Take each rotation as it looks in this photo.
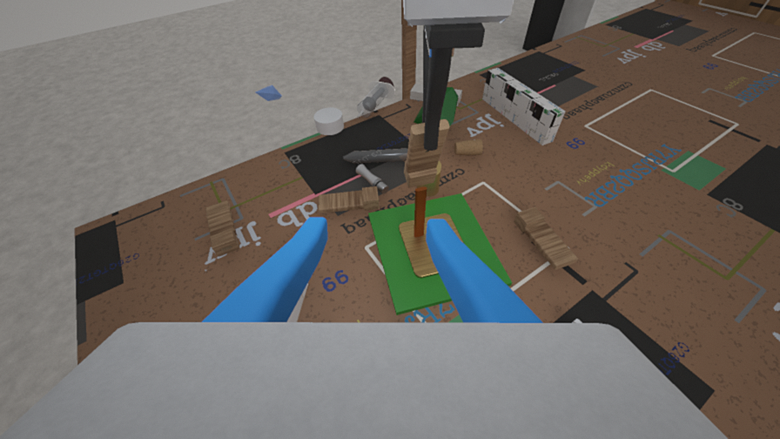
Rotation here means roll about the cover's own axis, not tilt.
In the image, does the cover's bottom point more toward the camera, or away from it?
away
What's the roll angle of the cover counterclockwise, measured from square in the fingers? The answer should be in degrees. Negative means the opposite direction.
14
